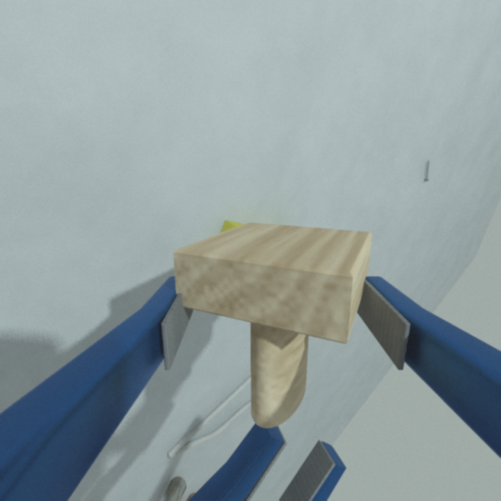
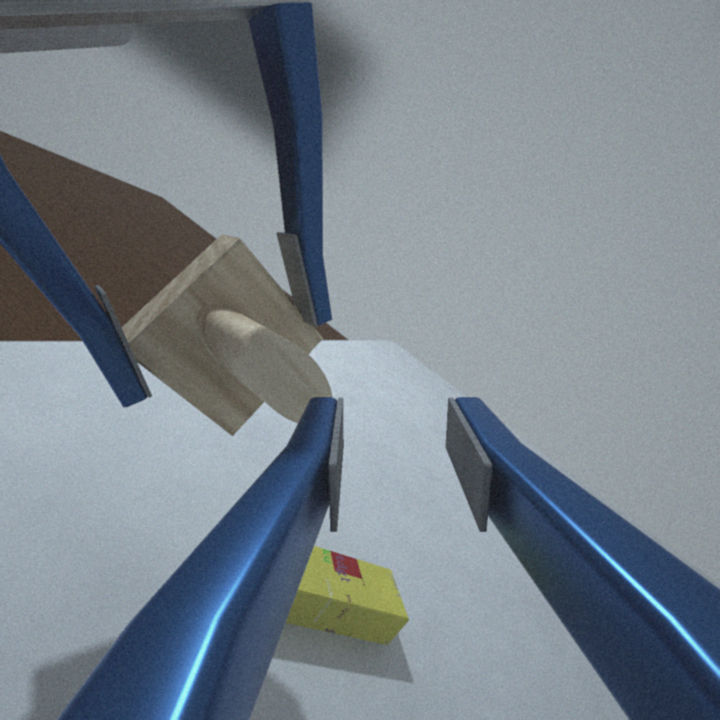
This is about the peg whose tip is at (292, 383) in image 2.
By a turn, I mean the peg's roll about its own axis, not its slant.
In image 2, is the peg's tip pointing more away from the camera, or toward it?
Toward
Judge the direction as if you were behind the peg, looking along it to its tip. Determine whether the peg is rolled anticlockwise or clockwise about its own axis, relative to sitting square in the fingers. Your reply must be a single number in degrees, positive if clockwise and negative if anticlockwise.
25
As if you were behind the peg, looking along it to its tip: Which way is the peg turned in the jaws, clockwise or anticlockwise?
Clockwise
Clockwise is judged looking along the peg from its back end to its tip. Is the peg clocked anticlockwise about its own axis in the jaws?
No
